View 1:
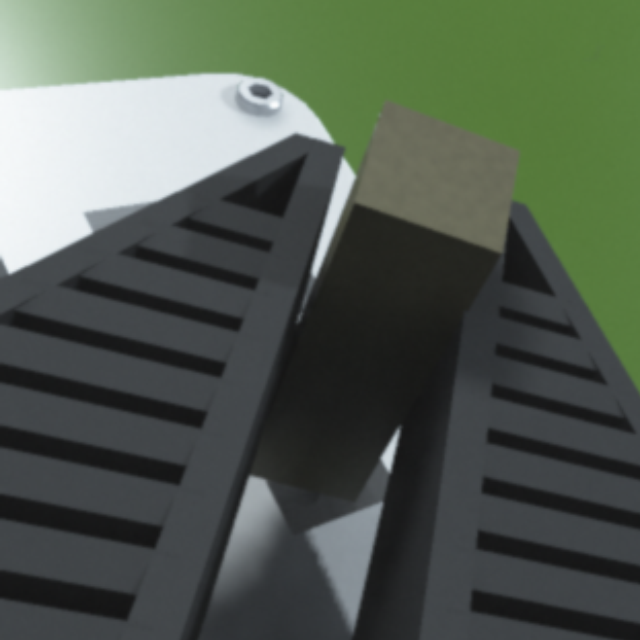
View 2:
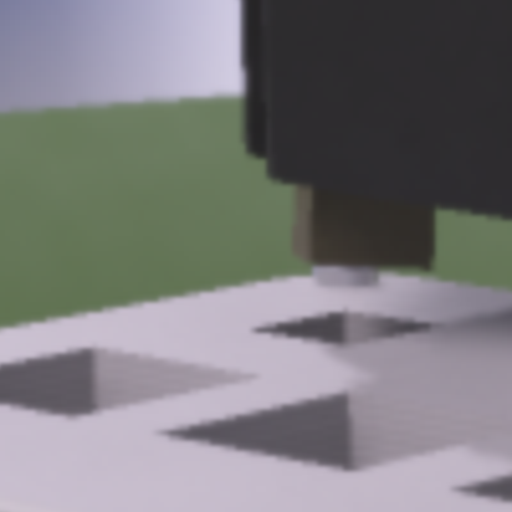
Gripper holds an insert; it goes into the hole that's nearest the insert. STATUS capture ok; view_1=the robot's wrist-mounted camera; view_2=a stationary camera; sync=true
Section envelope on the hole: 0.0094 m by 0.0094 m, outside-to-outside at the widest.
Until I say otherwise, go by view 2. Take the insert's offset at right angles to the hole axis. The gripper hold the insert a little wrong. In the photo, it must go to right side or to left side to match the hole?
Left side
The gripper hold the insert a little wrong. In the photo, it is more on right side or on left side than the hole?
Right side
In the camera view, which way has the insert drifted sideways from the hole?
To the right
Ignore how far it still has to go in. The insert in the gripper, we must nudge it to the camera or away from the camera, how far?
Away from the camera, 1 mm.
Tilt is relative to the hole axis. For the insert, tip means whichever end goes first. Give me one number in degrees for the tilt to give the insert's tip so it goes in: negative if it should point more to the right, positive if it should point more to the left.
-4°
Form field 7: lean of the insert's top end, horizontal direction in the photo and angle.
Right, 4°
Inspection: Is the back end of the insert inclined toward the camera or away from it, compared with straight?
The back end is inclined 4° away from the camera.
